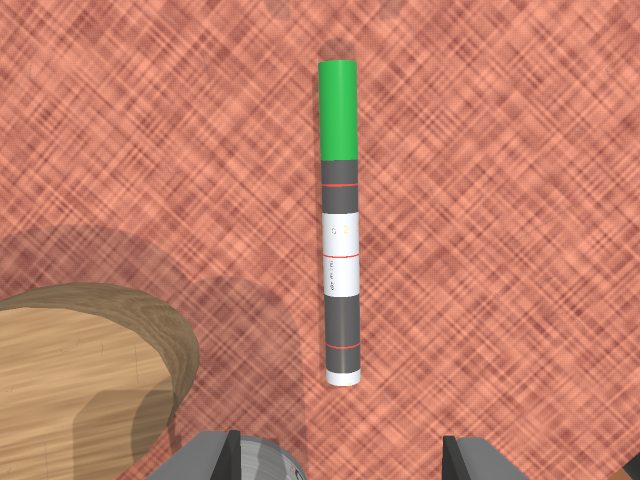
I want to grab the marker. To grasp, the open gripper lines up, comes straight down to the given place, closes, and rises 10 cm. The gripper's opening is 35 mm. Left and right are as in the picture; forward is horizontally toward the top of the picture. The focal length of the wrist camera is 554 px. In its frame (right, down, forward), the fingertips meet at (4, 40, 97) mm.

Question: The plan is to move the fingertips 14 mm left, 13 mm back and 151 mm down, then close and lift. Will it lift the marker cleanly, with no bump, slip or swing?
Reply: No
